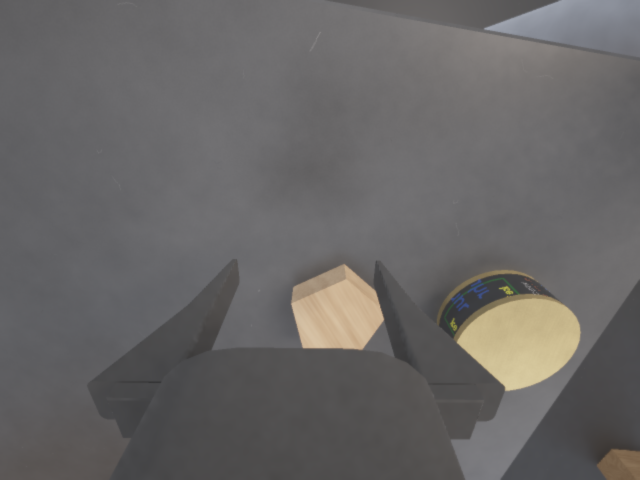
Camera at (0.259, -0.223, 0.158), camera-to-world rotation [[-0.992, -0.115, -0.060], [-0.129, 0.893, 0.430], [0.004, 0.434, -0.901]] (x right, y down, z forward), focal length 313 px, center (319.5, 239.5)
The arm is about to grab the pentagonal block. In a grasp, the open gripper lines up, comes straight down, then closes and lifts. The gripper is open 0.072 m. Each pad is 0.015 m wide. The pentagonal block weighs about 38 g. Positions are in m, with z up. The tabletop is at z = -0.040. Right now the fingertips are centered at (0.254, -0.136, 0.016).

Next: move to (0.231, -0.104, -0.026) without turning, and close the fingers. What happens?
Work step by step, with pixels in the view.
Open fingertips: (285, 282) and (388, 283)
Their height above the table: 0.014 m
Way in: clear.
The fingers overlap it by 0.006 m from their tips.
They meet a corner or a slope.
That's too steep for friction to hold.
Answer: It slips out as the fingers close.
